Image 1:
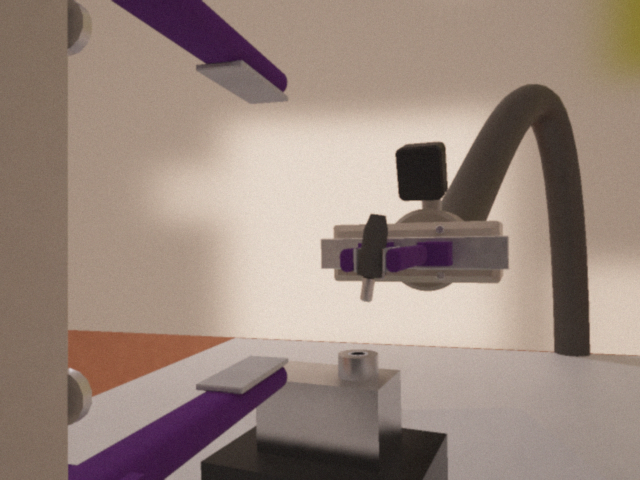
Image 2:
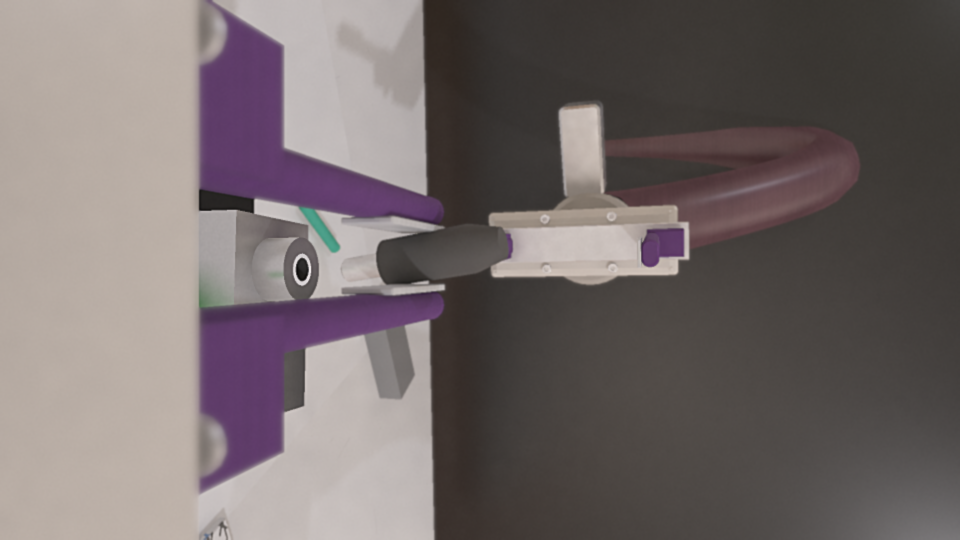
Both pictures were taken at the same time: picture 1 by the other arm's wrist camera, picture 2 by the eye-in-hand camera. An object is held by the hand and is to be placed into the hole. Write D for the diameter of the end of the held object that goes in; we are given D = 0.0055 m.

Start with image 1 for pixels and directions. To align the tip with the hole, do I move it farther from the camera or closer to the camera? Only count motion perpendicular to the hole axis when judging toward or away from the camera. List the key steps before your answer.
Image 1: tip at (365, 301), hole at (358, 353)
Image 2: tip at (345, 270), hole at (302, 269)
Let g be the gap along the axis, d the offset away from image 1's camera, and s the offset to the right in image 1
s ≈ 3.7 mm
In image 1 it looks 22.2 mm out along the axis: 0.98 g + 0.22 d = 22.2
In image 2 it looks 9.5 mm out along the axis: 0.84 g - 0.51 d - 0.16 s = 9.5
Solving: g = 19.8 mm, d = 12.8 mm
Answer: Closer
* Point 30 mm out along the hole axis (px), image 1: (356, 280)
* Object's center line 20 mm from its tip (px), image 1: (372, 256)
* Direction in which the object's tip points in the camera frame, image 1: [-0.14, 0.99, 0.02]
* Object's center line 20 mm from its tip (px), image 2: (424, 256)
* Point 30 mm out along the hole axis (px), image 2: (409, 269)
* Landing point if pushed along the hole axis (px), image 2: (270, 270)
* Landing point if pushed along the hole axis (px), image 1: (366, 346)
